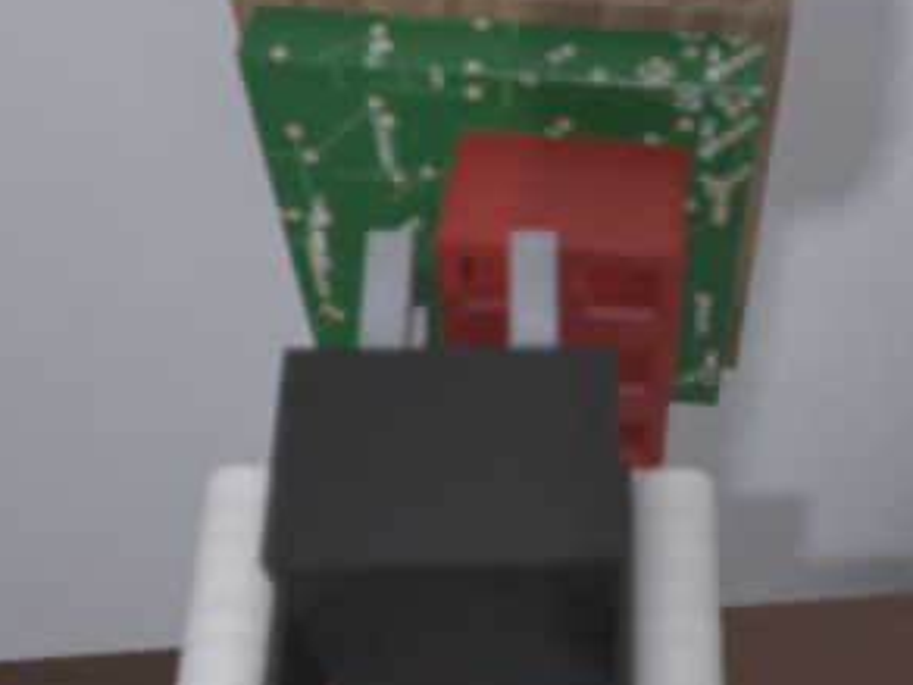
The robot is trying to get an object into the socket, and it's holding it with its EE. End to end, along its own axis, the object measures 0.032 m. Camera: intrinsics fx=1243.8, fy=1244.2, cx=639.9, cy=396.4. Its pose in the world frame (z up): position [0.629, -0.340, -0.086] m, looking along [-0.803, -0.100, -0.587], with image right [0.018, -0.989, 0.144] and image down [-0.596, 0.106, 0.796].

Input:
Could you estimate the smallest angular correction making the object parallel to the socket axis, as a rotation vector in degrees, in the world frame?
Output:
[-6, 8, -2]

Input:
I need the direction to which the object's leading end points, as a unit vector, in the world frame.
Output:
[0.14, -0.10, -0.99]

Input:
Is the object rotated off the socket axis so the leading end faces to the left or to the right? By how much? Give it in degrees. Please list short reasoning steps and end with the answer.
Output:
Leading end at (473, 318)
30 mm back along its center line: (463, 626)
If it were straight, that would be at (420, 605)
The difference has a component of 44.3 px to the right
At about 12.44 px/mm, that's 44.3 / 12.44 = 3.6 mm
Its rear end leans asin(3.6 / 30) = 7° that way, so its leading end points to the left
Answer: Left, 7°

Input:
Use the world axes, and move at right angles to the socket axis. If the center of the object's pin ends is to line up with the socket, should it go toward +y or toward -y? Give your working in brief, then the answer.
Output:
Move to the right ≈ 9.0 mm, along [-0.15, -0.97, 0.20]
Move further from the camera ≈ 9.1 mm, along [-0.99, 0.15, -0.03]
y: 9.0 × -0.97 + 9.1 × 0.15 = -7.4 mm
Answer: -y

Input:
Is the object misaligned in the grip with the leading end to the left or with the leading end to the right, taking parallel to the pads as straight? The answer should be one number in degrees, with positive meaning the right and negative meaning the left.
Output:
-1

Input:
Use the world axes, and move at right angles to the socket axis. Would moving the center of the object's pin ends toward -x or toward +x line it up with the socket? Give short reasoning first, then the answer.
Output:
Move to the right ≈ 9.0 mm, along [-0.15, -0.97, 0.20]
Move further from the camera ≈ 9.1 mm, along [-0.99, 0.15, -0.03]
x: 9.0 × -0.15 + 9.1 × -0.99 = -10.4 mm
Answer: -x

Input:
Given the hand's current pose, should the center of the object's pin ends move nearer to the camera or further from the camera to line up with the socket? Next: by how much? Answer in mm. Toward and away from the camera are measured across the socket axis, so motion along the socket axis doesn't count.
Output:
Further, 9.1 mm

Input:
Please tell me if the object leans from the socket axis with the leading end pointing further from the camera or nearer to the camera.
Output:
Nearer

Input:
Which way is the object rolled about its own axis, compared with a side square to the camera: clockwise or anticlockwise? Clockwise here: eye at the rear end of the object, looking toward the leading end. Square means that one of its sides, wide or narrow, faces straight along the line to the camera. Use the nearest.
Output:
Anticlockwise

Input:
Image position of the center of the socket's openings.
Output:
(559, 368)

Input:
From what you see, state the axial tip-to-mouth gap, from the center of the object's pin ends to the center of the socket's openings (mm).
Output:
2.8 mm

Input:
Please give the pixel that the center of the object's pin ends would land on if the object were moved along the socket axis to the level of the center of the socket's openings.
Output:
(477, 296)

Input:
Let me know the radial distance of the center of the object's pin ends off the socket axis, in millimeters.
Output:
12.8 mm
